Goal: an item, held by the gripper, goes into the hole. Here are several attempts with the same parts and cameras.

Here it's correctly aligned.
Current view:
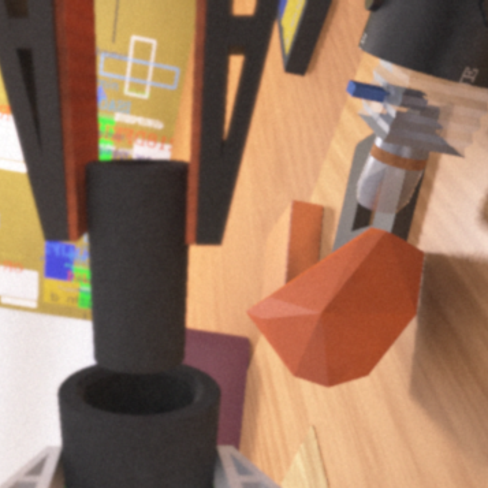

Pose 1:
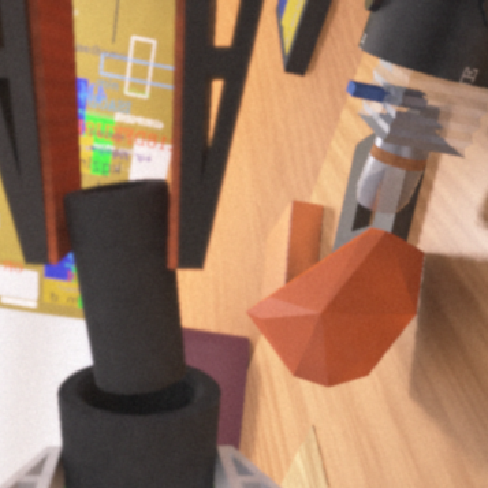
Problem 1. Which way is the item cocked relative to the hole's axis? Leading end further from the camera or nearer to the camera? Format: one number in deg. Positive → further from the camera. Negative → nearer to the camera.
-1

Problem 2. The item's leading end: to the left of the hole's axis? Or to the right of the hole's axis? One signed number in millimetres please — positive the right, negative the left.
0.3

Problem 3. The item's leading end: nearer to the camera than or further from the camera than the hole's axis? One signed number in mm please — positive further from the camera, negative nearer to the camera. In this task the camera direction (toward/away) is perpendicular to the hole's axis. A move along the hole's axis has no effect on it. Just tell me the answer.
-1.3
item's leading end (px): (140, 374)
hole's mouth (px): (139, 387)
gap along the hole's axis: 2.8 mm

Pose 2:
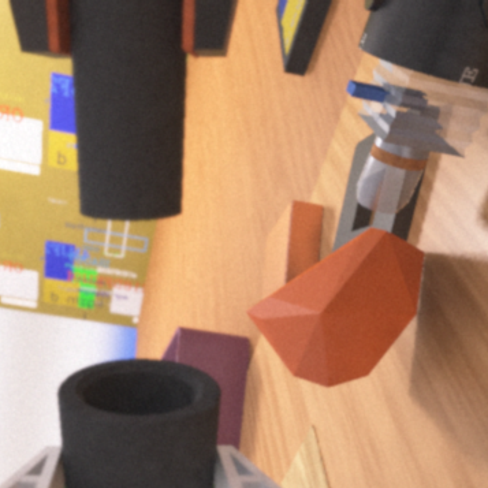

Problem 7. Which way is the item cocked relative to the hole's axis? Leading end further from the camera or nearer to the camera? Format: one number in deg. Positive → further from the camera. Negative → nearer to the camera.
1

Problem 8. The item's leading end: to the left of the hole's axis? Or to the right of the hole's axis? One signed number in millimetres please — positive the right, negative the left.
-1.1

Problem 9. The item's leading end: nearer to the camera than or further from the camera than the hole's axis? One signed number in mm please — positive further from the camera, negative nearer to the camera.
1.9
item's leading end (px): (131, 211)
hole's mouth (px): (139, 387)
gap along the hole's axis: 27.0 mm

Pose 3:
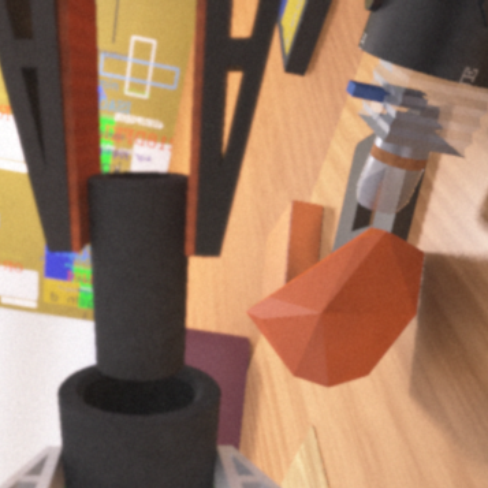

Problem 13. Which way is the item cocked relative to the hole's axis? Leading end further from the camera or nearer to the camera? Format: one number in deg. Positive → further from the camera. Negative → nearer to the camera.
0

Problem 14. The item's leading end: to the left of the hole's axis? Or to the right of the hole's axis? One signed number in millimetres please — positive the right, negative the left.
0.2

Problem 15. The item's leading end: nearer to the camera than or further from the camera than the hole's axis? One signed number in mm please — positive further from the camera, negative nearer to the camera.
1.8
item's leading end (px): (140, 362)
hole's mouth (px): (139, 387)
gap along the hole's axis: 3.6 mm

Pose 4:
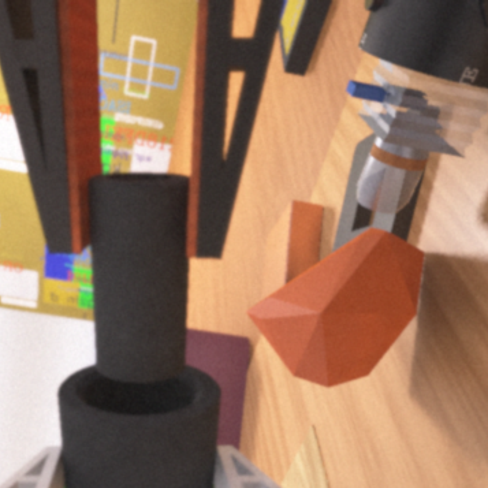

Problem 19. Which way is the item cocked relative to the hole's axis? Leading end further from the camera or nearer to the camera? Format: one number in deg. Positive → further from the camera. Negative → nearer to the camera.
0

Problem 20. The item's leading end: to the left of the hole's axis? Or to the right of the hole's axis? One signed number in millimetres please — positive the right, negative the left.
0.2

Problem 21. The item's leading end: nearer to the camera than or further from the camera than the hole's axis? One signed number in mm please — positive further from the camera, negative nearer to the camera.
1.1
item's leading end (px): (140, 364)
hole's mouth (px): (139, 387)
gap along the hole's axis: 3.6 mm

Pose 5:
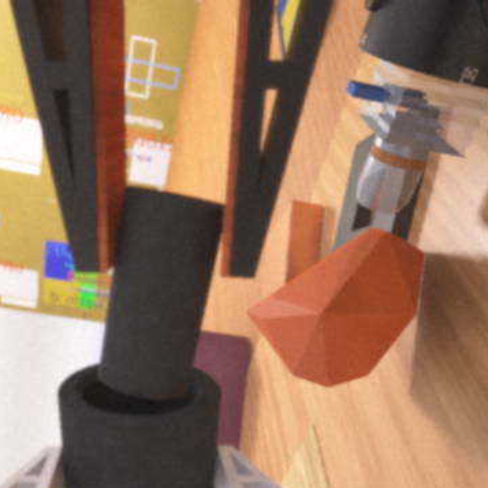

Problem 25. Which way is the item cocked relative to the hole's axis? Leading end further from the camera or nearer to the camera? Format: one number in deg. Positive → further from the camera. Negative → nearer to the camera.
-4

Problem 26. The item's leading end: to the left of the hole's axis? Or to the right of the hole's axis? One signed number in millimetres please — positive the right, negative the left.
0.7

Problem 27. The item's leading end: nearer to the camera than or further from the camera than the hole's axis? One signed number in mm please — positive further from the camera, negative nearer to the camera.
-2.1
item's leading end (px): (143, 381)
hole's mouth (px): (139, 387)
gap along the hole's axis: 1.9 mm

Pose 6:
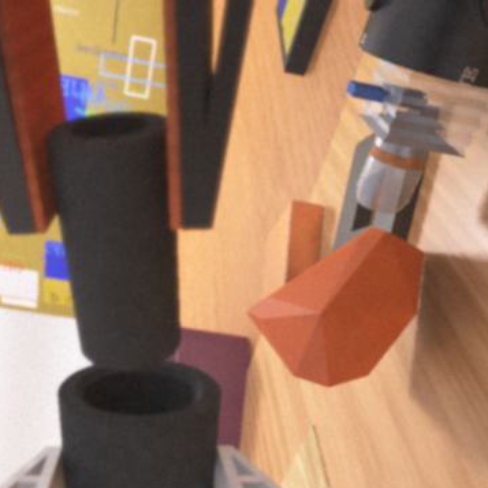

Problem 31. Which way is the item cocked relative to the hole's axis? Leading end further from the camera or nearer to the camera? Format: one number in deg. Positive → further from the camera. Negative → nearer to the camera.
11

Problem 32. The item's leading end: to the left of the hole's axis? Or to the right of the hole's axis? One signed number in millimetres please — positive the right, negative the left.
-1.4

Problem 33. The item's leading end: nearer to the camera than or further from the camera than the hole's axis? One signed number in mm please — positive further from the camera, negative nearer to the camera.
-8.0
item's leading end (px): (130, 341)
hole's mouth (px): (139, 387)
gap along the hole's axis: 10.7 mm

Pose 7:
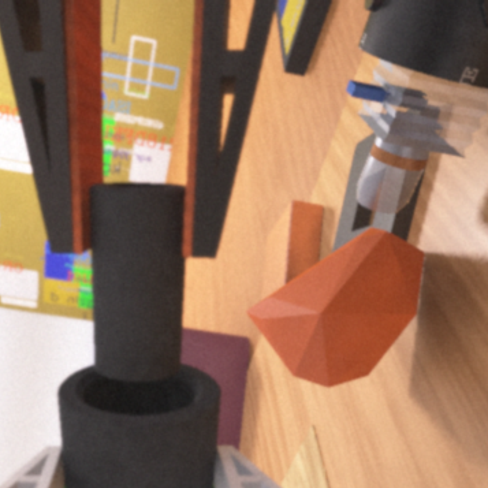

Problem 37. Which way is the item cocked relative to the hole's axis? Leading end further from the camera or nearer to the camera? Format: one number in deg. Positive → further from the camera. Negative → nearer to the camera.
-2

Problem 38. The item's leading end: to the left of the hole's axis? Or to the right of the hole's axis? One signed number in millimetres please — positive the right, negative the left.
-0.3

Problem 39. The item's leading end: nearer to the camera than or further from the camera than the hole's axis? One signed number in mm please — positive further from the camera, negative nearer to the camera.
4.5
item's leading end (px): (137, 365)
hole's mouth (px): (139, 387)
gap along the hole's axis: 2.0 mm
